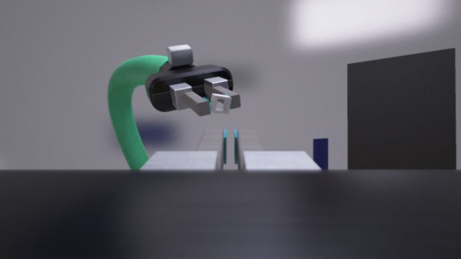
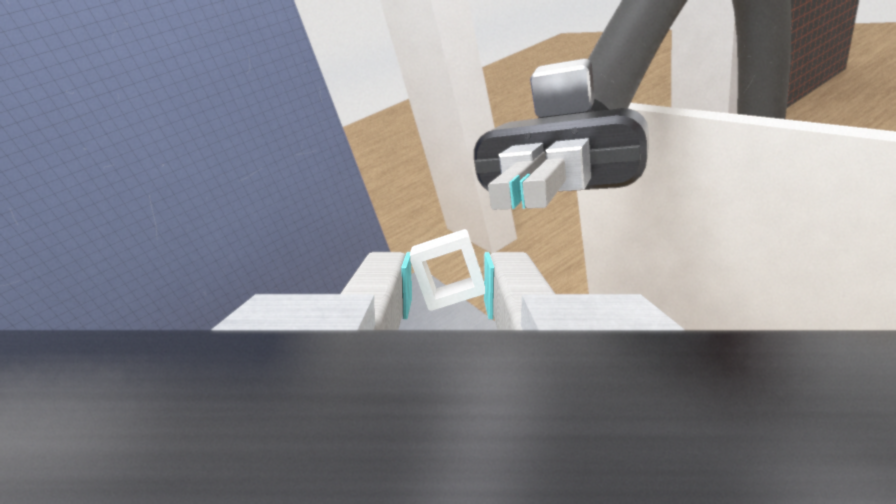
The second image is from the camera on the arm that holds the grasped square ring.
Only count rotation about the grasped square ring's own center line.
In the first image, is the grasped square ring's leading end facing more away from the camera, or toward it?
Toward

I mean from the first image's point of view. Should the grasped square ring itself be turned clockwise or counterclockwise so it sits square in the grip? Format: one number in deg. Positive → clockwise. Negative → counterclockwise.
-19

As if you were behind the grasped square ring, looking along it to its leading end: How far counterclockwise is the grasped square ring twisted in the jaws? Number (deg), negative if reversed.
+19

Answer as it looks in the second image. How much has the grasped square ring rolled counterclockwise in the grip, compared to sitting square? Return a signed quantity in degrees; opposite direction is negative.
+19

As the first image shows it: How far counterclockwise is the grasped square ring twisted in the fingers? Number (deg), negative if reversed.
-19
